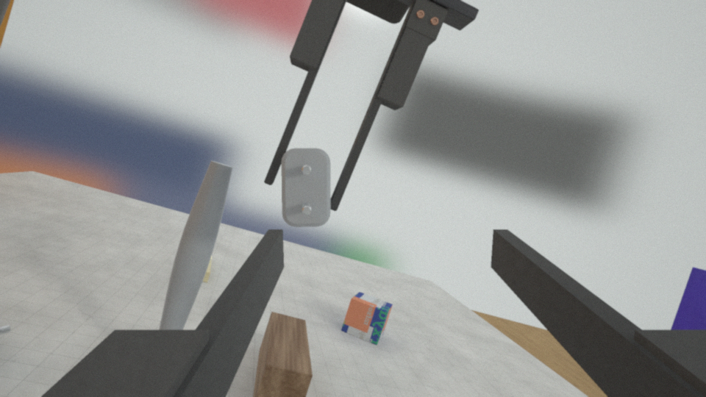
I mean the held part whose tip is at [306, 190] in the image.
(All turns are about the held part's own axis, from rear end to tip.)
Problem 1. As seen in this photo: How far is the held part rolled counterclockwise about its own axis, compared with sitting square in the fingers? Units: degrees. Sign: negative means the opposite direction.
22
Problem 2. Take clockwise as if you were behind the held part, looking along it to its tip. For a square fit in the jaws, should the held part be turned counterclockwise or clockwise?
Counterclockwise
